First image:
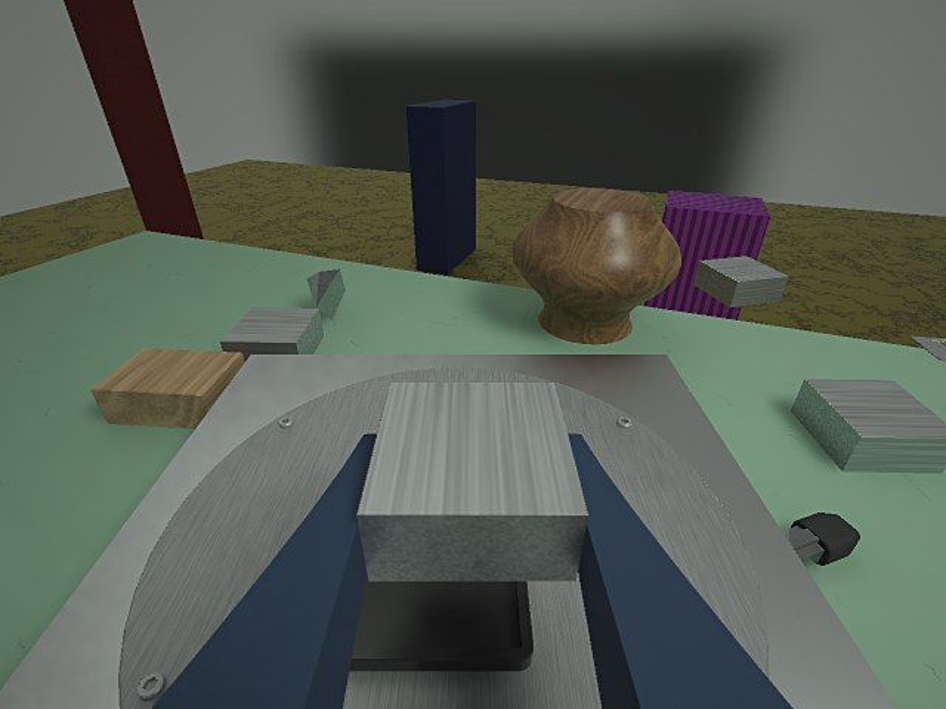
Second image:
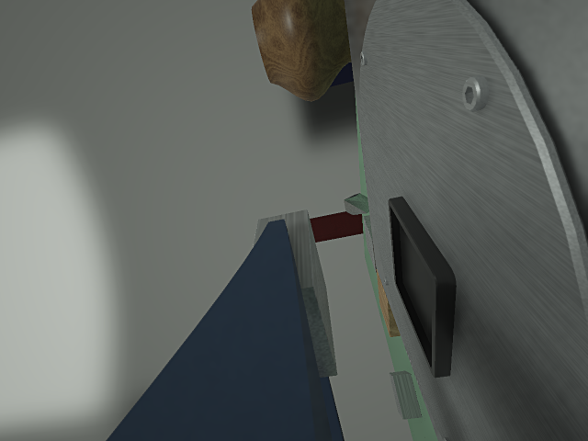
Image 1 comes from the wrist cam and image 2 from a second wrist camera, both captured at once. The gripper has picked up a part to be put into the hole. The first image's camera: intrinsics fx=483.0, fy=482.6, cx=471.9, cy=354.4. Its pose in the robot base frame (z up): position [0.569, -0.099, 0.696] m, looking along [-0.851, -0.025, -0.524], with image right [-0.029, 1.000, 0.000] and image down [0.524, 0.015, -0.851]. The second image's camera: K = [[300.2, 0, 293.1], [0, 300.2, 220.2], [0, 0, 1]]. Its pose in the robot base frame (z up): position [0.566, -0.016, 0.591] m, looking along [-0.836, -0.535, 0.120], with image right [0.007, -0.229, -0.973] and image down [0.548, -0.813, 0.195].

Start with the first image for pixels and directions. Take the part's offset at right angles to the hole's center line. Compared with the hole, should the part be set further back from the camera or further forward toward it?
Further back
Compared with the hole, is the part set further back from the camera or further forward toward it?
Further forward
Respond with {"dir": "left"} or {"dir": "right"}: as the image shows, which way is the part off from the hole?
{"dir": "right"}
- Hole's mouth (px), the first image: (438, 567)
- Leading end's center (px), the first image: (472, 500)
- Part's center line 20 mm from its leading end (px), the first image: (472, 441)
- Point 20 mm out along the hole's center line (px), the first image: (435, 522)
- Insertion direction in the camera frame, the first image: [0.00, 0.85, 0.52]
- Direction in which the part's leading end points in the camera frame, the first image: [0.00, 0.85, 0.52]
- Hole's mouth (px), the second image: (409, 282)
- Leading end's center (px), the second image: (321, 286)
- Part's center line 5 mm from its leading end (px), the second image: (308, 289)
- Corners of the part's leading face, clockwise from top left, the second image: (307, 209), (326, 287), (337, 375), (313, 286)
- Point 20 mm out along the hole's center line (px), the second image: (360, 290)
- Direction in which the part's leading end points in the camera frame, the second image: [0.97, -0.20, -0.12]
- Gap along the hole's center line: 34.6 mm
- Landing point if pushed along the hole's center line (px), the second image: (412, 271)
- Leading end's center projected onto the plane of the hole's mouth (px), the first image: (472, 582)
